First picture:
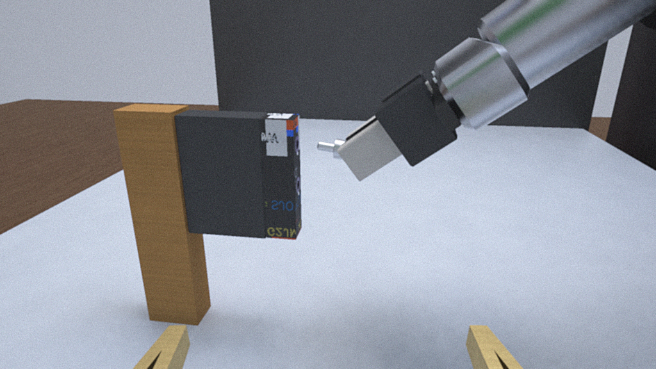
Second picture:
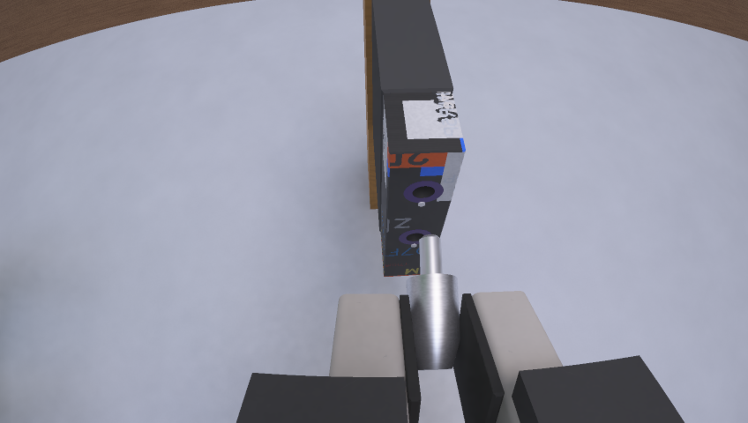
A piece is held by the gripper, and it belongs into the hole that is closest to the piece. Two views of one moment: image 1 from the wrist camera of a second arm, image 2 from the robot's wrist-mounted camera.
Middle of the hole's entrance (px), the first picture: (297, 144)
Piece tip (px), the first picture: (317, 145)
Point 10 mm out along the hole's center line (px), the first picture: (312, 145)
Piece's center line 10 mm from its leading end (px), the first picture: (333, 148)
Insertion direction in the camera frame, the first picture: [-0.99, -0.06, 0.14]
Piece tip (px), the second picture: (430, 237)
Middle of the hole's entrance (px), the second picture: (423, 192)
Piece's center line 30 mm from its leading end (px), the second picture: (434, 359)
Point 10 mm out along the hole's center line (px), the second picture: (428, 225)
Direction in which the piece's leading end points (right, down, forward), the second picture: [0.00, -0.92, 0.38]
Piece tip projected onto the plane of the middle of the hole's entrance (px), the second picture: (424, 192)
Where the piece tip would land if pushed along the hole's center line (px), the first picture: (297, 144)
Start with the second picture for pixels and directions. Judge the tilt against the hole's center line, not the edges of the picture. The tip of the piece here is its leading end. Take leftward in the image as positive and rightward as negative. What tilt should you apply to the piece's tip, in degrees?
4°
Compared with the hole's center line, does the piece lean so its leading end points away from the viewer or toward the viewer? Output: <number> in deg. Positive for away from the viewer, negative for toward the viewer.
-6
